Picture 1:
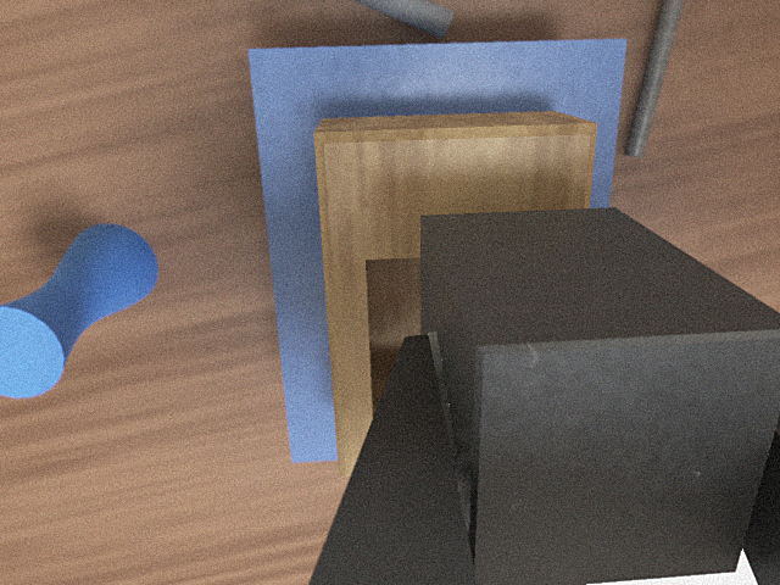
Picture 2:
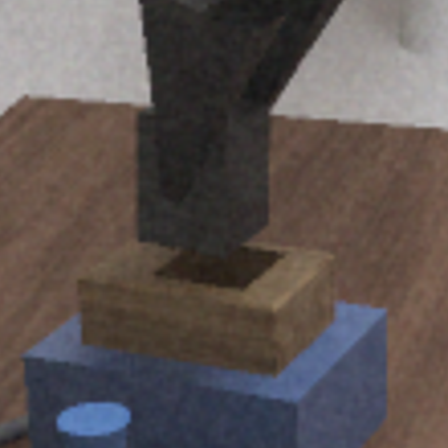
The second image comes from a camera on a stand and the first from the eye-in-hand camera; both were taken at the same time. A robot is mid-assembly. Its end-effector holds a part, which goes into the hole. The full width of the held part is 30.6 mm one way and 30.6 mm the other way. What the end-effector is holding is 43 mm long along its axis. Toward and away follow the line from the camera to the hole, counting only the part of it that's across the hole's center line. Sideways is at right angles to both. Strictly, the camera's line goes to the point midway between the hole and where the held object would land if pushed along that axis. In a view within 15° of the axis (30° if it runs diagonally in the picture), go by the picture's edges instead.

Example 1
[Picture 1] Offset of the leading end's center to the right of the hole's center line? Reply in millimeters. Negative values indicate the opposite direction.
+11.4
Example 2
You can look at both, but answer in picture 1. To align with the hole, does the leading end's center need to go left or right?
Left
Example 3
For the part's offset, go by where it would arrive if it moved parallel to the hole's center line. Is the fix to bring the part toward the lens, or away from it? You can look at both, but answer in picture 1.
Away from the lens, 5.5 mm.
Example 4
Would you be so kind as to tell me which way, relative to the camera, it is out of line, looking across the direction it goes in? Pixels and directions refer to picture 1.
Toward the camera
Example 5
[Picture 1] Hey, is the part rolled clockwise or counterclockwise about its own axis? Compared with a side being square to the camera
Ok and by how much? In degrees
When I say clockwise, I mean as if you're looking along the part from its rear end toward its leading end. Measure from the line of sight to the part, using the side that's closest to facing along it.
Clockwise, 32°
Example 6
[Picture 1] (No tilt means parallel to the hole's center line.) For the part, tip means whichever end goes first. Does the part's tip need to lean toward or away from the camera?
It needs to lean away from the camera.
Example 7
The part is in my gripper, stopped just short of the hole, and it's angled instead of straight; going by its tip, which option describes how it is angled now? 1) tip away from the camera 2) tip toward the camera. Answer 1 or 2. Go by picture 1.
2
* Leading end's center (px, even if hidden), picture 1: [512, 299]
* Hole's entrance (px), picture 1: [457, 339]
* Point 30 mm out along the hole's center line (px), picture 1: [490, 438]
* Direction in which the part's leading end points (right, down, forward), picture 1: [-0.08, -0.39, 0.92]
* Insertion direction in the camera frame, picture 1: [-0.05, -0.36, 0.93]
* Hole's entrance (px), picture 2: [220, 264]
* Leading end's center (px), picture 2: [203, 234]
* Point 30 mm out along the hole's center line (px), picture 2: [216, 176]
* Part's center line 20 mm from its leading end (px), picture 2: [204, 176]
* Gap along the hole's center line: 5.7 mm
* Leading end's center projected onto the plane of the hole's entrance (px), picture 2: [204, 250]
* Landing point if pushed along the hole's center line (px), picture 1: [504, 287]
